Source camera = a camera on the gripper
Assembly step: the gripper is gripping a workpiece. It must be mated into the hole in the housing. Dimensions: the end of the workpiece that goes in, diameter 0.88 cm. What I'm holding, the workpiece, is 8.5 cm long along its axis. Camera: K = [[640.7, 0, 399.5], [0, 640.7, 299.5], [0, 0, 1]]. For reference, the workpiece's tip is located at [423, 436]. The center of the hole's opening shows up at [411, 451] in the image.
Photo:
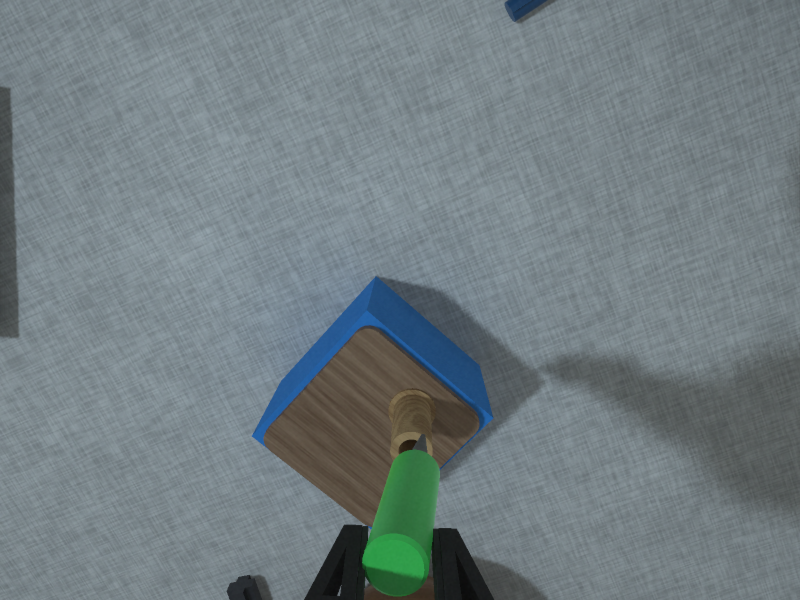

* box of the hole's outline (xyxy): [398, 439, 424, 462]
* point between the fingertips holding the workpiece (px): [400, 536]
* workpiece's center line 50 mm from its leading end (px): [409, 498]
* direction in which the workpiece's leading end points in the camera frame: [0.11, -0.13, 0.98]
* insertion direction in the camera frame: [0.02, -0.26, 0.96]
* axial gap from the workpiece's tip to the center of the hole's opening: 3 mm
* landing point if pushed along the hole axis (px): [423, 432]
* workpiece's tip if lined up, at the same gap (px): [411, 454]
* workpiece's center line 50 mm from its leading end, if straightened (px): [424, 520]

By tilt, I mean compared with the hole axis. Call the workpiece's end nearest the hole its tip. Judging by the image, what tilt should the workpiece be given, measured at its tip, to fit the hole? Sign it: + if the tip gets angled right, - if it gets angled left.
-4.8°

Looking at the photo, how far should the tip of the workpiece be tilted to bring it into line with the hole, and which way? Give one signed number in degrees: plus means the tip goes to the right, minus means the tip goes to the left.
-4.8°

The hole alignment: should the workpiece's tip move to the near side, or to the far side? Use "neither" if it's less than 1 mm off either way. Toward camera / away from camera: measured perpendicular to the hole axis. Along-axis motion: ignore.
far side

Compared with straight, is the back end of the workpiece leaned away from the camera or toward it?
Toward the camera
